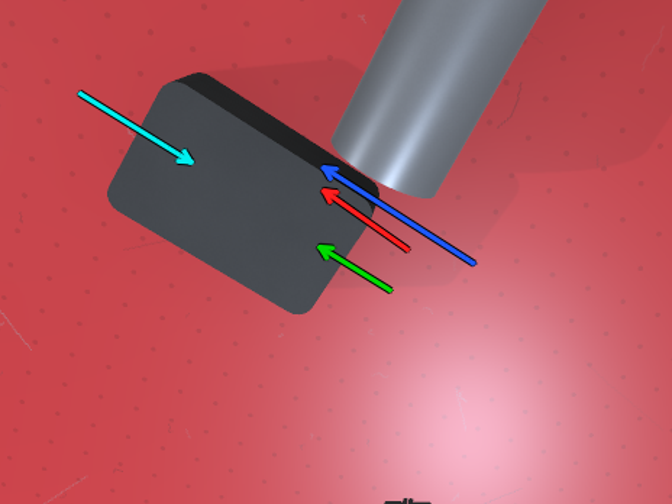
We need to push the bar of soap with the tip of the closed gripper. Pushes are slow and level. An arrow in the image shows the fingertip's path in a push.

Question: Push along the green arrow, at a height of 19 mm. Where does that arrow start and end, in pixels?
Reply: From (390, 290) to (319, 247)

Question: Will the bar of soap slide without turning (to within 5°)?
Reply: Yes.
